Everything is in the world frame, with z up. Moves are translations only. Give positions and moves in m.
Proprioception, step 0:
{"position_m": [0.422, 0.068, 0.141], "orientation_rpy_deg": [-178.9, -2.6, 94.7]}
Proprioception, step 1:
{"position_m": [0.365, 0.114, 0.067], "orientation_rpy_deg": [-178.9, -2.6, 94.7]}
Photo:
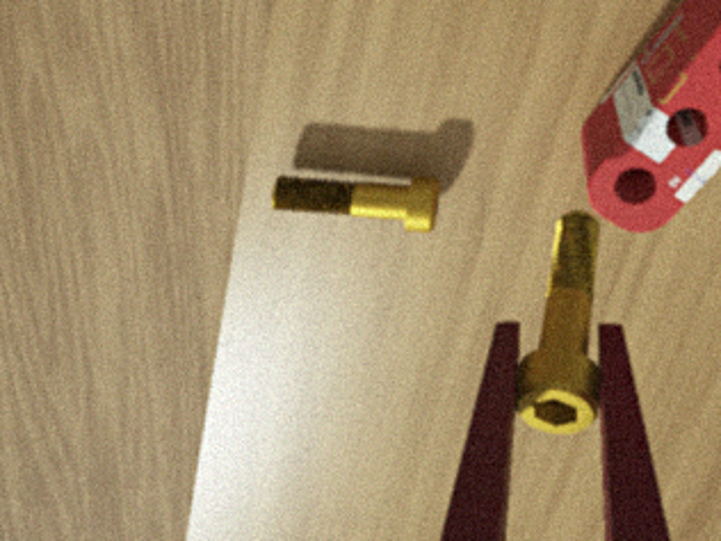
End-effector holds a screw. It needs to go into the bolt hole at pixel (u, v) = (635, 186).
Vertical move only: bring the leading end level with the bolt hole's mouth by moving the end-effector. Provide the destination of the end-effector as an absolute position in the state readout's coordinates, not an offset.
[0.365, 0.114, 0.055]
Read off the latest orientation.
[-178.9, -2.6, 94.7]
